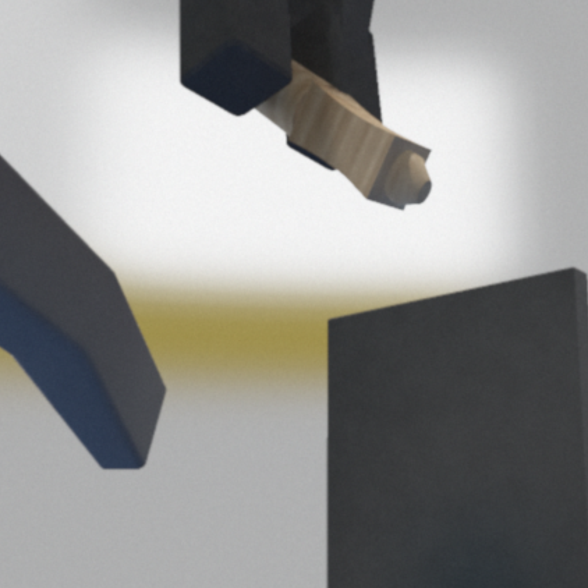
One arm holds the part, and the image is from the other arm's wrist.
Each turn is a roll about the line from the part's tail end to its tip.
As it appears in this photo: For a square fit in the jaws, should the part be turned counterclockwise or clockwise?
clockwise
